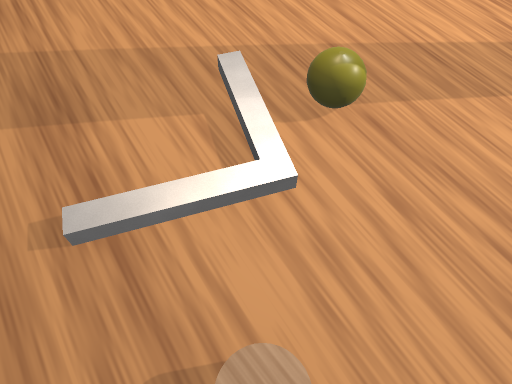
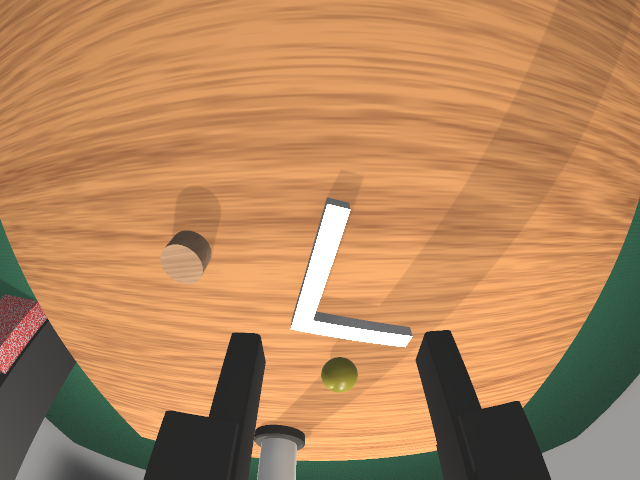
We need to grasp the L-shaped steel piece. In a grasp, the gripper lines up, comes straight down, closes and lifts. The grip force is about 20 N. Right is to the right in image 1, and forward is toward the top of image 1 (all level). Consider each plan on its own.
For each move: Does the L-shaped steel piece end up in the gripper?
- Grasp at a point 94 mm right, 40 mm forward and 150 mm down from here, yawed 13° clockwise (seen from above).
Yes.
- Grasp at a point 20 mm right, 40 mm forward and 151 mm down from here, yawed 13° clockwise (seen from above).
No.
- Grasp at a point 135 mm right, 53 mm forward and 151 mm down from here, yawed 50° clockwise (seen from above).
No.
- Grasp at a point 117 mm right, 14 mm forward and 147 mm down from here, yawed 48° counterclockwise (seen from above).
No.
